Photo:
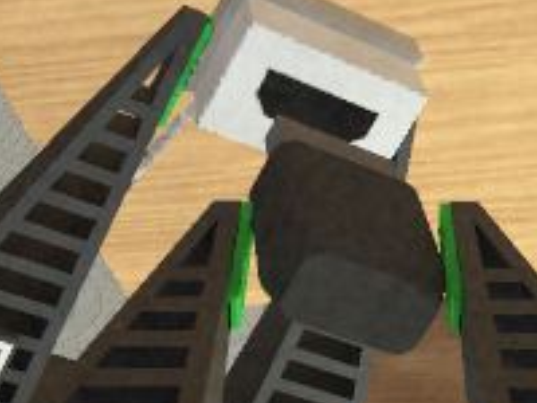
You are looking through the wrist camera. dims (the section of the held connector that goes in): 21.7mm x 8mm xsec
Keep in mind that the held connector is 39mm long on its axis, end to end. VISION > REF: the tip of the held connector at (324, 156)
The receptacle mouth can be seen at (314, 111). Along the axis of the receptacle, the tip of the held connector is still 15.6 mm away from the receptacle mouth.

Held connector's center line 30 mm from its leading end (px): (351, 265)
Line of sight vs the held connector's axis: 32°
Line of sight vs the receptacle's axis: 30°
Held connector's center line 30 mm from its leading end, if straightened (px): (351, 265)
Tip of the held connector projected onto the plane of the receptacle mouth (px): (313, 111)
